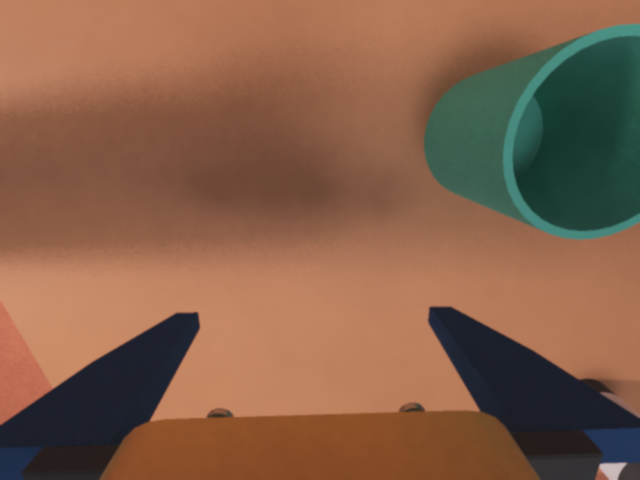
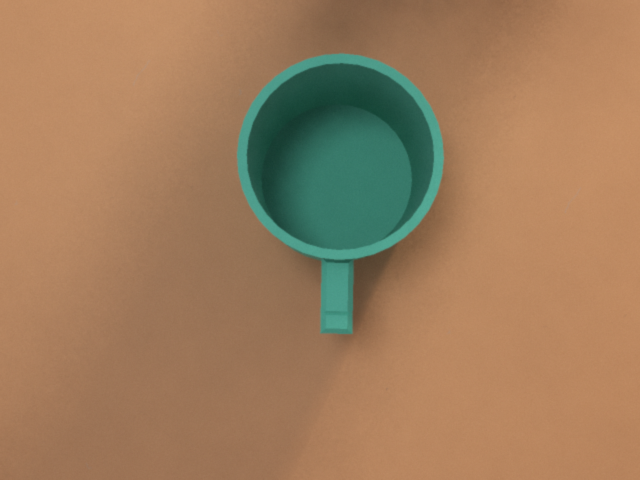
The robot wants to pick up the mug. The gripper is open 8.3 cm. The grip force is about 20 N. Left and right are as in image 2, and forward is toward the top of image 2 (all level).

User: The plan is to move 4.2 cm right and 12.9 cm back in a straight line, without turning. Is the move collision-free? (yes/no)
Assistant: yes
